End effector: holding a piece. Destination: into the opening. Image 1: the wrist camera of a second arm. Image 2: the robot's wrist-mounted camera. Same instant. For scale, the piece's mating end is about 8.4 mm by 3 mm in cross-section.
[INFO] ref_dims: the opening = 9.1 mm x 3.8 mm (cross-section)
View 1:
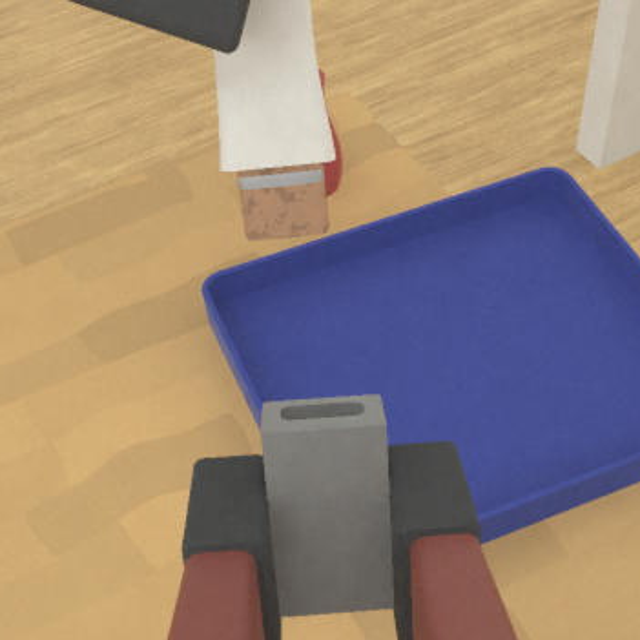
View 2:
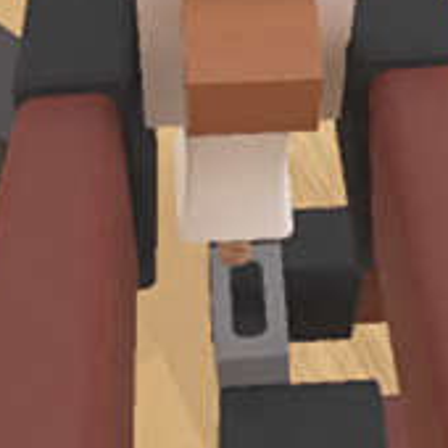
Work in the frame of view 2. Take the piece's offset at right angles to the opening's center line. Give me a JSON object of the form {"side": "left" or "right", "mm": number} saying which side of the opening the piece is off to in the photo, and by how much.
{"side": "left", "mm": 1}

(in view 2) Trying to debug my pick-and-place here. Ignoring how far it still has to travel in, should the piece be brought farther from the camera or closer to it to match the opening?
Farther

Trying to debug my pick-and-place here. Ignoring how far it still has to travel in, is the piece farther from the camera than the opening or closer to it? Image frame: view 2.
Closer

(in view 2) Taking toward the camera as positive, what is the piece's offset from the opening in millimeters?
2 mm

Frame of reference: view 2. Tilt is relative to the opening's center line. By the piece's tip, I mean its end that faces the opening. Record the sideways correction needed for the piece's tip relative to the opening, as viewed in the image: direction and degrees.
Right, 3°

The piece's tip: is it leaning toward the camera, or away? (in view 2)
away
